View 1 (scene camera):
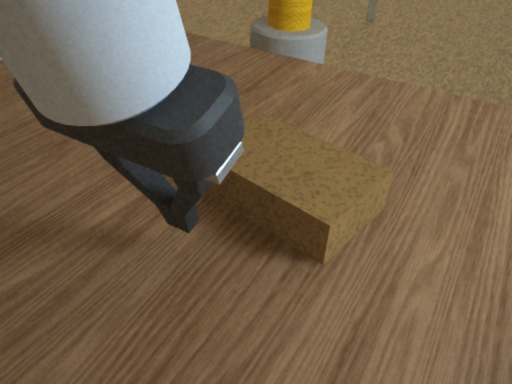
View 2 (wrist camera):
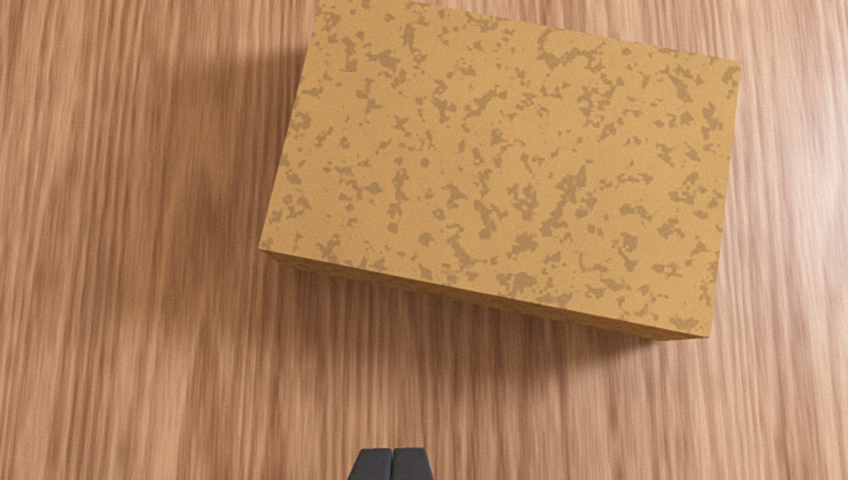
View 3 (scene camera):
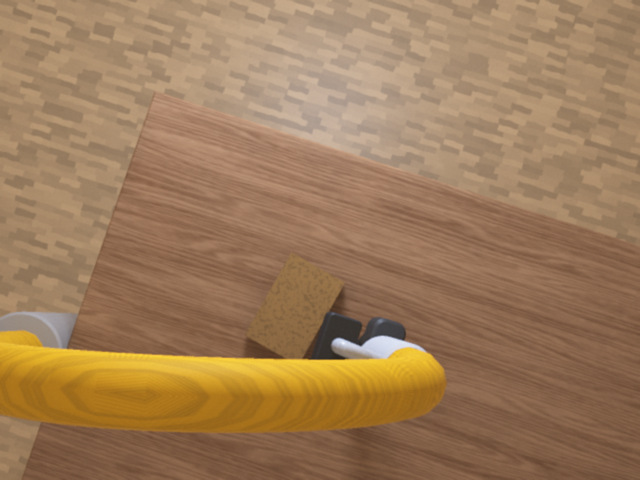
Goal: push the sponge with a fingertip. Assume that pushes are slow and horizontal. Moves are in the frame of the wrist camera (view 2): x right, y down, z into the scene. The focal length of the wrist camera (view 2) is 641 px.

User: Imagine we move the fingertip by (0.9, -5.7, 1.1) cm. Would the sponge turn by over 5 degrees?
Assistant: Yes.

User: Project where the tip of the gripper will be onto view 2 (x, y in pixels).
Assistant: (434, 216)
